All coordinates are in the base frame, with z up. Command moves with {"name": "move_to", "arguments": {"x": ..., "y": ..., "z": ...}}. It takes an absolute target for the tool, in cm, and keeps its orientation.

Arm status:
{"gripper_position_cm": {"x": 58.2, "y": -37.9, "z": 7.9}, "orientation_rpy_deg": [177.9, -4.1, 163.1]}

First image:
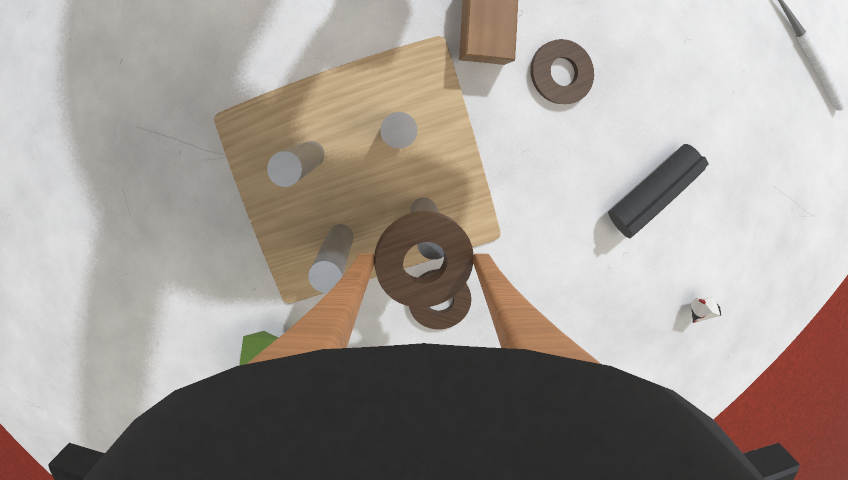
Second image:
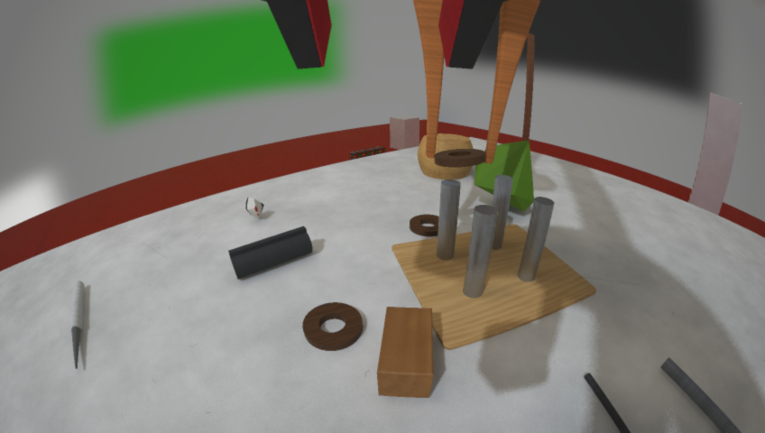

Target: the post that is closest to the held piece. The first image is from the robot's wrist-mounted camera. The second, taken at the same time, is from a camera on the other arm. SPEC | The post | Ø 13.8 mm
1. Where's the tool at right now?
{"x": 58.2, "y": -37.9, "z": 7.9}
